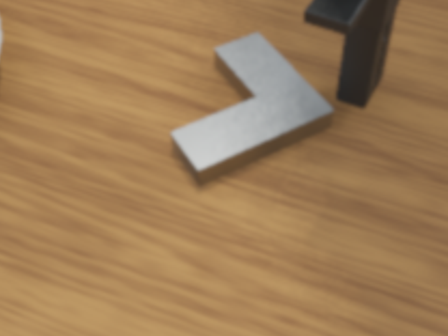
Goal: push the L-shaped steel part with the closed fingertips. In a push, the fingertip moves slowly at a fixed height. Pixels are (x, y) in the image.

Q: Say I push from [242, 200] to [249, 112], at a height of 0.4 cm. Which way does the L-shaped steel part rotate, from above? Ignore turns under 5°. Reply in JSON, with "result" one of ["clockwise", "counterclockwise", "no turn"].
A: {"result": "clockwise"}
